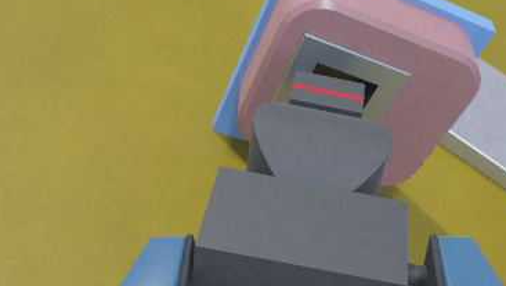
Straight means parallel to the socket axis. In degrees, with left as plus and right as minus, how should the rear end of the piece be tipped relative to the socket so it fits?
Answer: -6.5°
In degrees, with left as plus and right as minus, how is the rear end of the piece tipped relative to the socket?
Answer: +6.5°
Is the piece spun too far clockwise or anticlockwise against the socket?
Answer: anticlockwise
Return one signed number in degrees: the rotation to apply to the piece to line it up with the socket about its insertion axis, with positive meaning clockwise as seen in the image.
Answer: 15.0
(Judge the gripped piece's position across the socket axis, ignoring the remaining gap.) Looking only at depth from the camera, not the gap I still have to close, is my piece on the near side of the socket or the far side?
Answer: It's on the near side.
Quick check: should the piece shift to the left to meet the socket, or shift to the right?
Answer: It should shift to the right.
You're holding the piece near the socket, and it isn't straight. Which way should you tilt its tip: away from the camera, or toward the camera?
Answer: toward
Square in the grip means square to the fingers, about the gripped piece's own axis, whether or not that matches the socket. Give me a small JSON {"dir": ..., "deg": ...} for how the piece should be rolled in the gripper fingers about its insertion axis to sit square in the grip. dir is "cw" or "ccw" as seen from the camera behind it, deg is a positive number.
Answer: {"dir": "ccw", "deg": 9.4}
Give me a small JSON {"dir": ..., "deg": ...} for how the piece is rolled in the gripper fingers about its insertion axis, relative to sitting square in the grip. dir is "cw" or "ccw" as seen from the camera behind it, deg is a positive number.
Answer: {"dir": "cw", "deg": 9.4}
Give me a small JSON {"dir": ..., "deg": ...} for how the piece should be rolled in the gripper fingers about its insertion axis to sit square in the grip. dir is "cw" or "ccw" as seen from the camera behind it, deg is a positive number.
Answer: {"dir": "ccw", "deg": 9.4}
